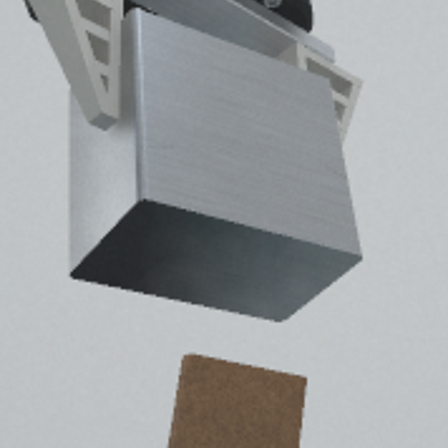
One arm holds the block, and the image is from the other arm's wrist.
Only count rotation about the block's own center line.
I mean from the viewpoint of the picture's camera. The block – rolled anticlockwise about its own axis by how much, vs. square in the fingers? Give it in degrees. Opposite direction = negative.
+10.0
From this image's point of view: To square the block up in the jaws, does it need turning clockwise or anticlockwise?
Clockwise
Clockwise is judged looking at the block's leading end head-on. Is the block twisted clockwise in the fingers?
No
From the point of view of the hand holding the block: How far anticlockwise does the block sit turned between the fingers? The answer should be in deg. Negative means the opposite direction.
-10.0
